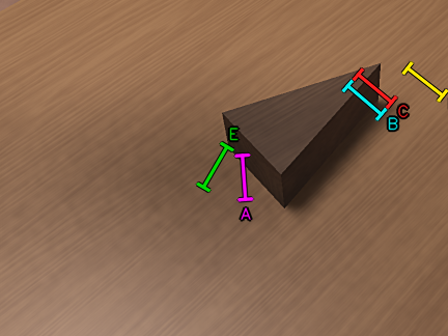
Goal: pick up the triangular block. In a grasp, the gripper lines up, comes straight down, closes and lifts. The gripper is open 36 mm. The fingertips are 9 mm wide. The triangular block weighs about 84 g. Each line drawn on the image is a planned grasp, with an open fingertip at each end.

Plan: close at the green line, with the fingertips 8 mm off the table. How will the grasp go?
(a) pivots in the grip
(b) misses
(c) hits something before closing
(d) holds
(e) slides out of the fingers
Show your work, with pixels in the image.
Open fingertips: (203, 187) and (227, 146)
Way in: a finger hits the triangular block at (228, 119).
Answer: c
